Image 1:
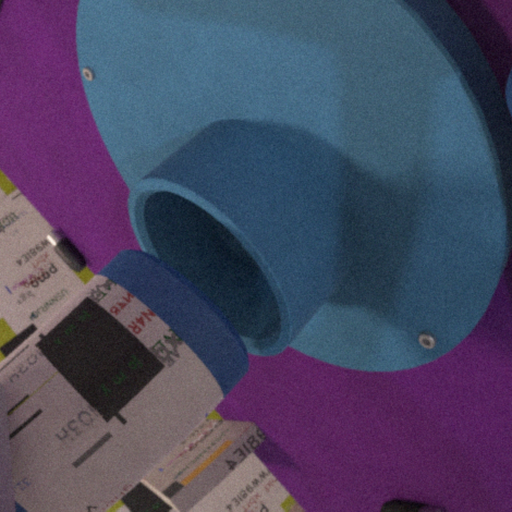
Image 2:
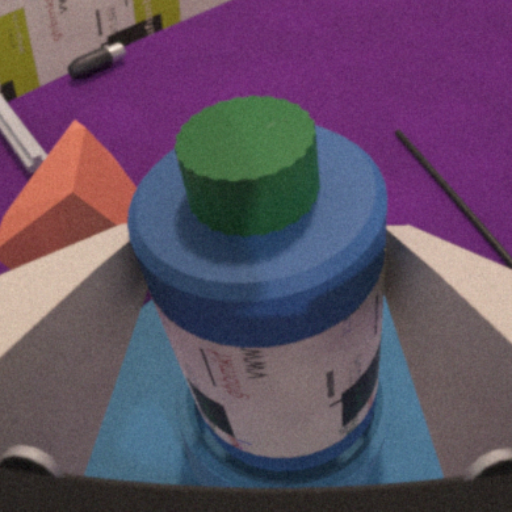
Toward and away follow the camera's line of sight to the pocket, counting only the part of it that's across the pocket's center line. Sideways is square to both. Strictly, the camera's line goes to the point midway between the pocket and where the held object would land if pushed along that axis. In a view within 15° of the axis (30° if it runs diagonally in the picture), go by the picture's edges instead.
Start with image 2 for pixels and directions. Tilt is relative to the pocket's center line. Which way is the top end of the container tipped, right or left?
It's tipped left.

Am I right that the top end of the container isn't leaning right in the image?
Yes

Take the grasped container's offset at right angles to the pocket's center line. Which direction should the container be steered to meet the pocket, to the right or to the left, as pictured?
It should be steered to the left.

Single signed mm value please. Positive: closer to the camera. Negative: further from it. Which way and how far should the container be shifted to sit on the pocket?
-6.4

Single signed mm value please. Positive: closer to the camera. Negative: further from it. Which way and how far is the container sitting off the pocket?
6.4

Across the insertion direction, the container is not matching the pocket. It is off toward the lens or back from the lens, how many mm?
Toward the lens, 6.4 mm.
